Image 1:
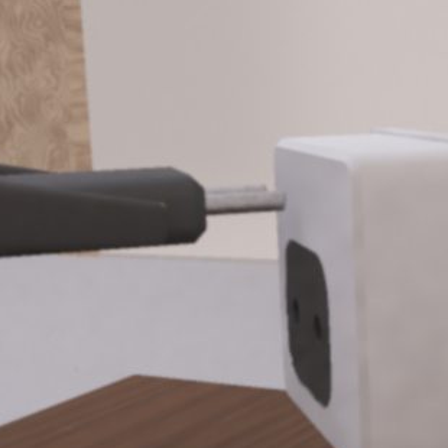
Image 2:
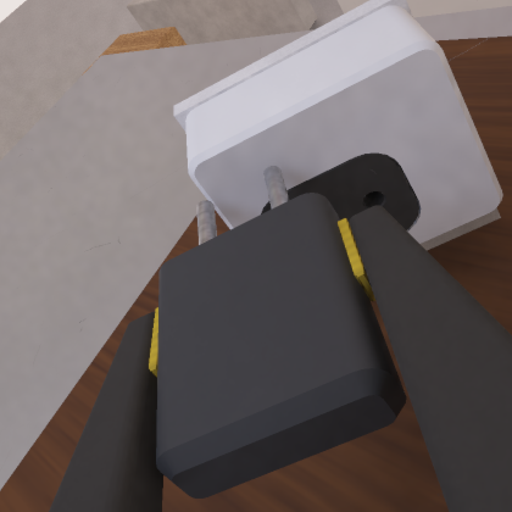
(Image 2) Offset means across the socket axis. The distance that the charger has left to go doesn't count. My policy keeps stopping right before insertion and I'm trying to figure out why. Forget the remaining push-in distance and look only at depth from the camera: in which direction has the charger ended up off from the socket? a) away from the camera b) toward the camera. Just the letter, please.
b
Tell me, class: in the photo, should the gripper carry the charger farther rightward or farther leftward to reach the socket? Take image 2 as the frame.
It should carry it farther rightward.
